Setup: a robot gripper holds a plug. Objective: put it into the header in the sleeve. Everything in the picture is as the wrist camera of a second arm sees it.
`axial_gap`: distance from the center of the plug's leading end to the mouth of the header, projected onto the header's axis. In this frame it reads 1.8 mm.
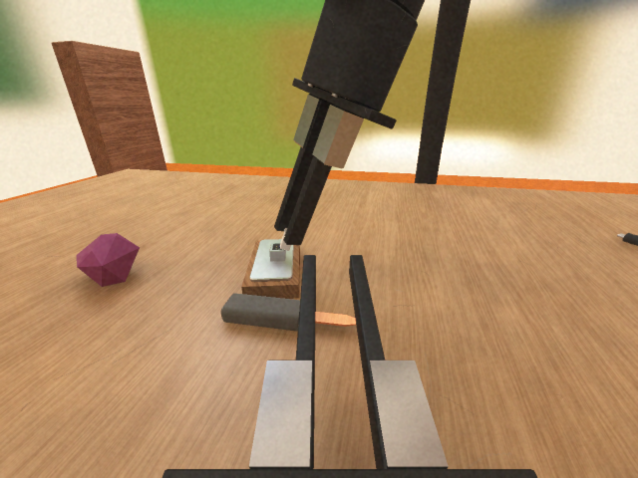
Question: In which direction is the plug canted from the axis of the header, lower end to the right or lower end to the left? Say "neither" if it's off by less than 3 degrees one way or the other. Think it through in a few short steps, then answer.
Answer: Lower end at [284, 246]
10 mm back along its center line: [288, 237]
If it were straight, that would be at [284, 236]
The difference has a component of 4.1 px to the right
At about 1.15 px/mm, that's 4.1 / 1.15 = 3.6 mm
Its upper end leans asin(3.6 / 10) = 21° that way, so its lower end points to the left
Final answer: left
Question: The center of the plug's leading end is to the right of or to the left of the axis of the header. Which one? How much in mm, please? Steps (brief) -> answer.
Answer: Lower end at [284, 246], header at [277, 246]
Gap along the axis ≈ 1.8 mm
Pushed straight in, it lands at [284, 248]
Its miss has a component of 7.2 px to the right
Scale that way ≈ 1.12 px/mm
Offset = 7.2 / 1.12 = 6.4 mm
Final answer: 6.4 mm right
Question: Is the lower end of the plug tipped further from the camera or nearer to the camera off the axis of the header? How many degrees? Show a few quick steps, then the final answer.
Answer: Lower end at [284, 246]
10 mm back along its center line: [288, 237]
If it were straight, that would be at [284, 236]
The difference has a component of 0.4 px nearer to the camera
At about 0.48 px/mm, that's 0.4 / 0.48 = 0.8 mm
Its upper end leans asin(0.8 / 10) = 5° that way, so its lower end points further from the camera
Final answer: 5 degrees further
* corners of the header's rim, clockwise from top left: [273, 243], [282, 243], [282, 249], [272, 250]
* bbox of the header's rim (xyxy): [272, 243, 282, 250]
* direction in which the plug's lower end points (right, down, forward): [-0.35, 0.83, 0.42]
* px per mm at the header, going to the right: 1.1
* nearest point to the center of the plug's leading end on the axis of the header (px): [277, 244]
